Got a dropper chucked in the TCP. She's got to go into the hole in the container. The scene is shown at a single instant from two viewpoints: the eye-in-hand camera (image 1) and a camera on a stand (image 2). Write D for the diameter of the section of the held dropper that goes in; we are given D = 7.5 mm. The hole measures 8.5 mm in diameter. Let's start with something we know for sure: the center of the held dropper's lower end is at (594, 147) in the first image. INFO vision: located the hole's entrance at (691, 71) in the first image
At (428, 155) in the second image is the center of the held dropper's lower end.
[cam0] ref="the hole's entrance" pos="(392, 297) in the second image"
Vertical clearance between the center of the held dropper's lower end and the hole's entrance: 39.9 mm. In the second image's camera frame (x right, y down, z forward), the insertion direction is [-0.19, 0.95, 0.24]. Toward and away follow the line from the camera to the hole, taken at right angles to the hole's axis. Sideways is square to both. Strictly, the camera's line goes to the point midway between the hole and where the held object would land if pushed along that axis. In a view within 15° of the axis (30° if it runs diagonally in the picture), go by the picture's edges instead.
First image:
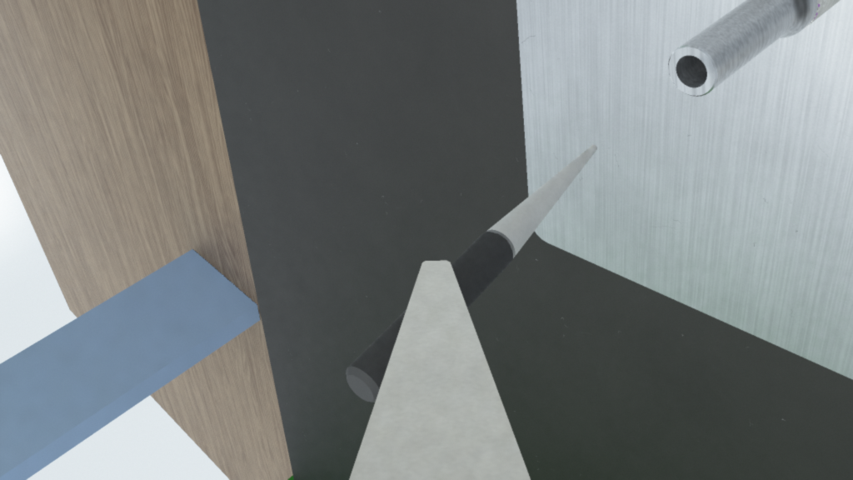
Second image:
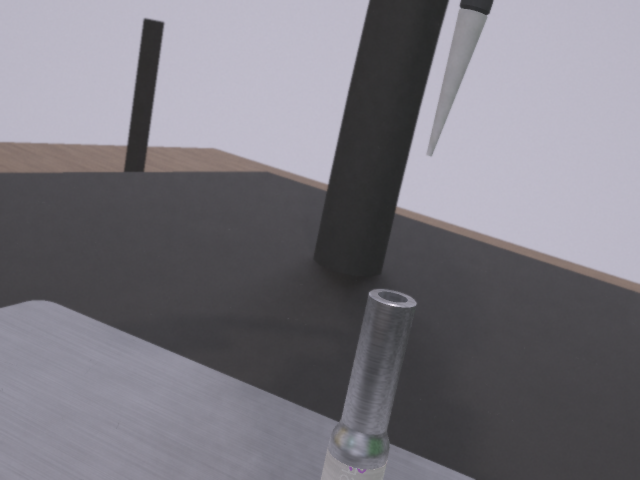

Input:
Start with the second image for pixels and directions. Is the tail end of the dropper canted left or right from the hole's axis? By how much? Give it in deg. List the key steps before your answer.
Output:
Tip at (428, 155)
30 mm back along its center line: (464, 42)
If it were straight, that would be at (455, 39)
The difference has a component of 9.3 px right
At about 3.96 px/mm, that's 9.3 / 3.96 = 2.3 mm
Its tail end leans asin(2.3 / 30) = 4° that way, so its tip points left
Answer: Right, 4°
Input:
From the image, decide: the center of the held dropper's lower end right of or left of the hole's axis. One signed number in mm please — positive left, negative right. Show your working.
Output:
Tip at (428, 155), hole at (392, 297)
Gap along the axis ≈ 39.9 mm
Pushed straight in, it lands at (396, 298)
Its miss has a component of 3.8 px right
Scale that way ≈ 3.66 px/mm
Offset = 3.8 / 3.66 = 1.0 mm
Answer: -1.0
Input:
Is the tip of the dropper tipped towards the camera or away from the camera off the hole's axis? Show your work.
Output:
If it were straight, the dropper would be seen about 84° from end-on
It's seen about 90° from end-on
Its tail end leans 90 - 84 = 6° away from the camera, so its tip points towards the camera
Answer: Towards
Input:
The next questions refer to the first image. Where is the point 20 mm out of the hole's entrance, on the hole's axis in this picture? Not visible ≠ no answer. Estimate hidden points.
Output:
(645, 105)
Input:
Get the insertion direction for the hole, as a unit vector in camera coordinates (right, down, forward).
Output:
[0.70, -0.50, 0.51]
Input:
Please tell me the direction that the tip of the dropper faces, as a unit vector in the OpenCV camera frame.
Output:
[0.61, -0.57, 0.55]
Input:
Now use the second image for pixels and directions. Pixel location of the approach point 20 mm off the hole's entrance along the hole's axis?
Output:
(408, 227)
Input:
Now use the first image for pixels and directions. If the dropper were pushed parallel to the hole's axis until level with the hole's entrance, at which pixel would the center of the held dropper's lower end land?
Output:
(691, 75)
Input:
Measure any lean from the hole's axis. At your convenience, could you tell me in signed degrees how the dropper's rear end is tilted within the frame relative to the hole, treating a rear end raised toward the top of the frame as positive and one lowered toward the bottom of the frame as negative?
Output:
-7°
